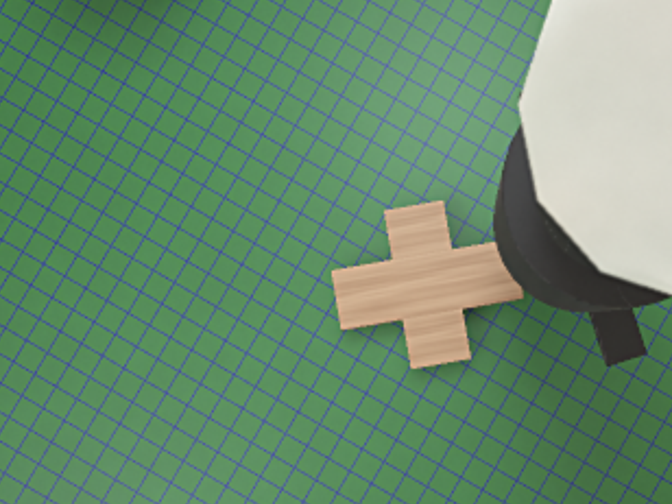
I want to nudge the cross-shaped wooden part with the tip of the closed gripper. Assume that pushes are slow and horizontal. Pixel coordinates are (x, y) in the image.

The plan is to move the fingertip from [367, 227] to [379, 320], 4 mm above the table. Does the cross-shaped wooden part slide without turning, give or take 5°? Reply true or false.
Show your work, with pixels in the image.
In the image, it goes mostly down.
The center of mass is at [428, 285].
The push's line passes left of the center of mass.
Pushing down, left of the center of mass, turns it counterclockwise.
Answer: false
